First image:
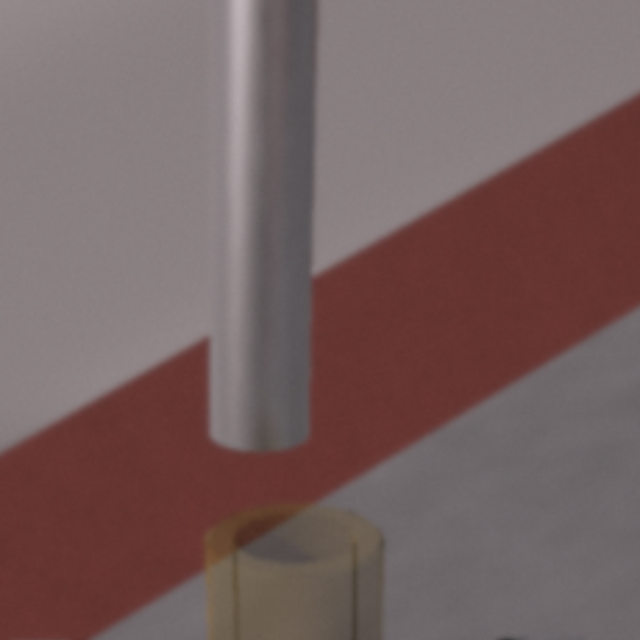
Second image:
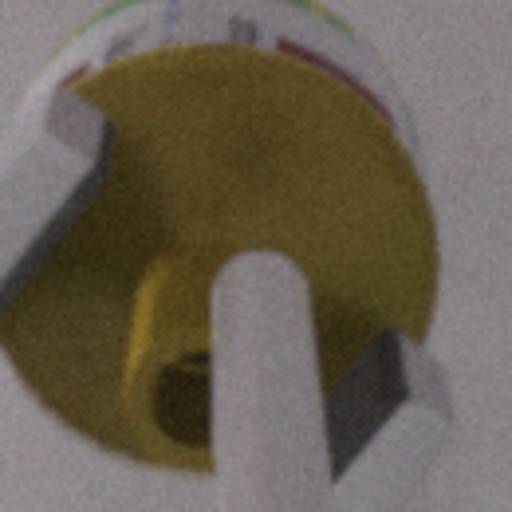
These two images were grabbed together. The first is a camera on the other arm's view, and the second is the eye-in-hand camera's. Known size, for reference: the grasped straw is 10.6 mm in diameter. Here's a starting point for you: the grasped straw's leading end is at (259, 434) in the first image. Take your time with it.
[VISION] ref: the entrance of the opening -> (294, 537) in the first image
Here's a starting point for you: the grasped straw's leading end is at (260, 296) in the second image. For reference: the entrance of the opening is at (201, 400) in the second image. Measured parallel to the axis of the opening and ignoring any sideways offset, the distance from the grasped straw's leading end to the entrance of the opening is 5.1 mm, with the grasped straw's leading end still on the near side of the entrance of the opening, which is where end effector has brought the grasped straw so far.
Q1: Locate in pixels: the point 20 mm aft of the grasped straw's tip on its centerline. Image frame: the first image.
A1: (261, 252)
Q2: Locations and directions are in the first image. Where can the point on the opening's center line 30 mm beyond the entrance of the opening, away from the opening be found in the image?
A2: (291, 243)
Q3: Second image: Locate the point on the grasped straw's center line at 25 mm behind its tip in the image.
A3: (266, 387)
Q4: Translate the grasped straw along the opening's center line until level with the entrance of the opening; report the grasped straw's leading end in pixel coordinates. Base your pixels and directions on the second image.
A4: (260, 280)
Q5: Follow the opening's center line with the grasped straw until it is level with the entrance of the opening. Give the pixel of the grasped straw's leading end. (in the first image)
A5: (260, 477)
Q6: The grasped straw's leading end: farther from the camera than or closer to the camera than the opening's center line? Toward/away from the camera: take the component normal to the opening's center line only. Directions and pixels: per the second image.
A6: Closer
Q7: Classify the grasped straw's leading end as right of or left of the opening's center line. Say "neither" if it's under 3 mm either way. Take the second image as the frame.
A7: Right
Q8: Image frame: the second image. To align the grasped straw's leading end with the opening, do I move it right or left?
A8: Left
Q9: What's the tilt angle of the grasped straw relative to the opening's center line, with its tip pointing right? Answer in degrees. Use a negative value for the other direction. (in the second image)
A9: -2
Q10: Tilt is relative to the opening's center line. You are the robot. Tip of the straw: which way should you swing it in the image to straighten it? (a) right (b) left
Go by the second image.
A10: a
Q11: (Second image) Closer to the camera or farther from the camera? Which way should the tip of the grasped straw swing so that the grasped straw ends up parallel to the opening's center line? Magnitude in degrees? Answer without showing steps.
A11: 1° farther
